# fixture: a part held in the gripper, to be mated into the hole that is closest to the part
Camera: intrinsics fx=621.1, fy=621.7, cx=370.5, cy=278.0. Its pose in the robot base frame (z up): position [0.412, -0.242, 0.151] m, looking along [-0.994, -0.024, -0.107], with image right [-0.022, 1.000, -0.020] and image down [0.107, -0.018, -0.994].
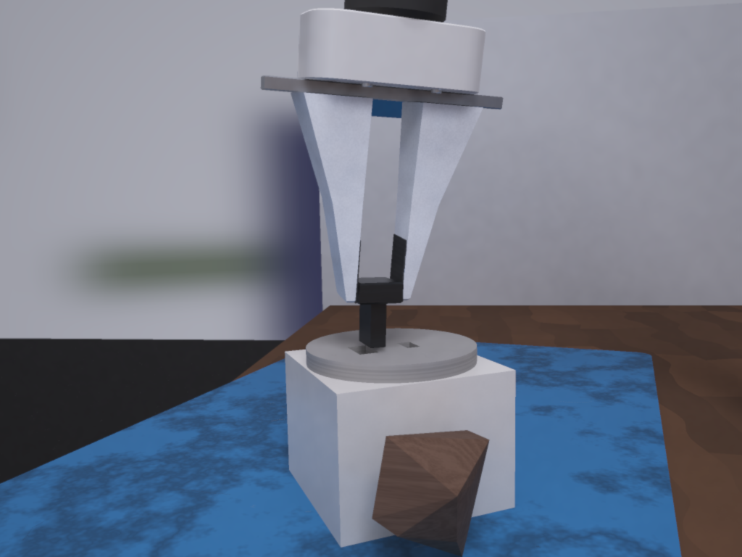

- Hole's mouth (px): (362, 349)
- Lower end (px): (372, 344)
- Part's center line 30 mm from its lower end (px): (373, 287)
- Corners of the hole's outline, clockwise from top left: (347, 347), (365, 345), (379, 352), (359, 354)
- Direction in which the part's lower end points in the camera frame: [-0.02, 0.99, 0.12]
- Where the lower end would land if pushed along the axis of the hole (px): (372, 349)
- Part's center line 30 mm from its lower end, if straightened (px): (370, 286)

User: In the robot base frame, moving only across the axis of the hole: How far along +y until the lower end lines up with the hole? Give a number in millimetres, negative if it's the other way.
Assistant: -4.8

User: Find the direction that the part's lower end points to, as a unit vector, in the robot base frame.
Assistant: [-0.01, -0.04, -1.00]

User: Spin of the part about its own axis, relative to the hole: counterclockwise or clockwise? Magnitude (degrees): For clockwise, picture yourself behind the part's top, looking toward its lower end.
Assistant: Clockwise, 1°

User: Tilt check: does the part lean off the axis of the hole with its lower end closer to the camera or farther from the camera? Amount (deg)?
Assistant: Farther, 1°

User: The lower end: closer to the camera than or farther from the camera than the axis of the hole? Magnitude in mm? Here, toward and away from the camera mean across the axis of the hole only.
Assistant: Unclear from this view: probably between 3.0 mm closer and 7.0 mm farther. A closer look or another angle would help.

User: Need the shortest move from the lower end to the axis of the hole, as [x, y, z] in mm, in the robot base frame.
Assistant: [1.1, -4.8, 0.0]

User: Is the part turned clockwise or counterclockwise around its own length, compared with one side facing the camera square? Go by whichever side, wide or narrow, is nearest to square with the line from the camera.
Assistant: Counterclockwise

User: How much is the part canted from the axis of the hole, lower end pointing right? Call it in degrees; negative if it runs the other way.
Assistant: -2

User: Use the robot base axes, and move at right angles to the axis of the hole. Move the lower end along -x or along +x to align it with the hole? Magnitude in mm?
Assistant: Unclear from this view: probably between 3.0 mm -x and 7.0 mm +x. A closer look or another angle would help.
